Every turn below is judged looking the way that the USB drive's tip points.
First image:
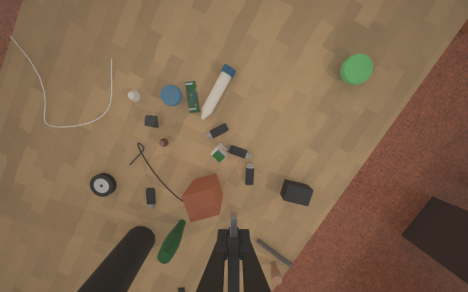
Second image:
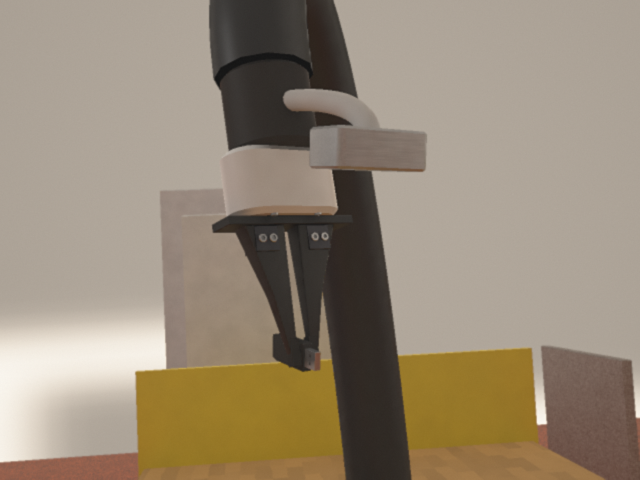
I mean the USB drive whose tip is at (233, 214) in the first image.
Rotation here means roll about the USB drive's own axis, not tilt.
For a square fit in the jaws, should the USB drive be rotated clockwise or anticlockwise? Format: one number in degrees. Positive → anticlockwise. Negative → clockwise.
0
